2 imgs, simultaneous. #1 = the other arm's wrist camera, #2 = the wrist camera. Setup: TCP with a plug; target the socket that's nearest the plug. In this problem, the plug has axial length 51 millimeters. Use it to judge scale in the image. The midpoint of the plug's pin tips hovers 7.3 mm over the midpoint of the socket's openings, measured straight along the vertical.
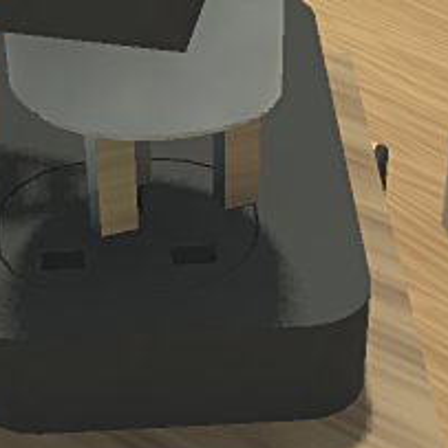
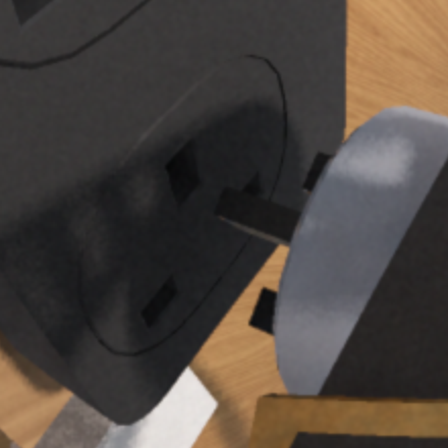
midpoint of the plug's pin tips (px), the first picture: (150, 195)
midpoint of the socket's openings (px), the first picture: (127, 222)
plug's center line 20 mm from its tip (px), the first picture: (145, 74)
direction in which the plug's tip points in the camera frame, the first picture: [-0.03, 0.77, 0.63]
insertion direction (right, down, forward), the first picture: [-0.01, 0.65, 0.76]
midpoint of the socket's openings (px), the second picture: (195, 209)
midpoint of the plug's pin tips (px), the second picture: (257, 223)
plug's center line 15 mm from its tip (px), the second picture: (347, 255)
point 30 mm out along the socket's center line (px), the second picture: (380, 307)
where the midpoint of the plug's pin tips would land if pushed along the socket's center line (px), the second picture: (217, 201)
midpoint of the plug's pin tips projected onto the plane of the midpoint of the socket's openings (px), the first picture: (153, 232)
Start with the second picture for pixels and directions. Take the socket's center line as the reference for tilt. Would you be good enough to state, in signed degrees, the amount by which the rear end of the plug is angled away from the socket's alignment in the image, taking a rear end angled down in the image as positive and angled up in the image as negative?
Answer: -6°
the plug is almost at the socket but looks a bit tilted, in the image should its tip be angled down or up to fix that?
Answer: its tip should be angled up.
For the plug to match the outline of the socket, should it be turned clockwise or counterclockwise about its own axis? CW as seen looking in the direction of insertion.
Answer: clockwise
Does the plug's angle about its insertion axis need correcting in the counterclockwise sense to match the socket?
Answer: No.
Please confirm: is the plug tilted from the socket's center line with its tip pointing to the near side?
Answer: no
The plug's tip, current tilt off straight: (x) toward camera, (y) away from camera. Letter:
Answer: y
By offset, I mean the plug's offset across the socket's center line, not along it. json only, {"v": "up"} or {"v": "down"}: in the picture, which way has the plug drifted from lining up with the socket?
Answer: {"v": "up"}
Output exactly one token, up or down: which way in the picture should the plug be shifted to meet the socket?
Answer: down
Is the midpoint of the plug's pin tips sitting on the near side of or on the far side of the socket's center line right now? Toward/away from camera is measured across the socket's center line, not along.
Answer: far side
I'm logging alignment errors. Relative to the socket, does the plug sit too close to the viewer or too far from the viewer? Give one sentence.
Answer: It sits too far from the viewer.
